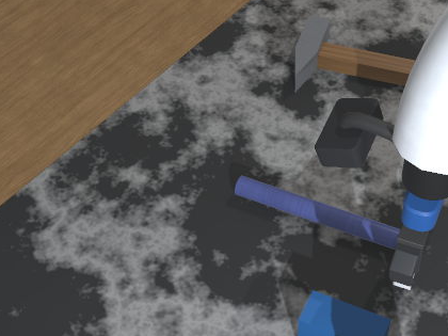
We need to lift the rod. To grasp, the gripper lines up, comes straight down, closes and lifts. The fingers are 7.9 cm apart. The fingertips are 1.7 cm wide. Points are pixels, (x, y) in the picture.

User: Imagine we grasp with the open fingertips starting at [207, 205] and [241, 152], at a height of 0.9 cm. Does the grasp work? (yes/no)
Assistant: no
